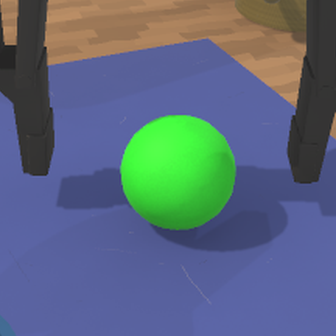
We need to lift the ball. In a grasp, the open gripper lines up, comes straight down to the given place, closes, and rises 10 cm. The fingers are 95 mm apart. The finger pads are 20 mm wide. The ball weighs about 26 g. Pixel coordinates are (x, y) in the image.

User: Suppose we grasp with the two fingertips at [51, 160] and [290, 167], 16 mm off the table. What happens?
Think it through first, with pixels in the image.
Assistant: Way in: clear.
The fingers overlap it by 27 mm from their tips.
Width at the pads: 42 mm
Once gripped, the pads press on it about 10° from head-on.
Weight: about 26 g
Center of mass: [178, 172], 13 mm horizontally from the middle of where it's gripped
The pads can hold that.
Answer: It's held firmly, and lifts cleanly.
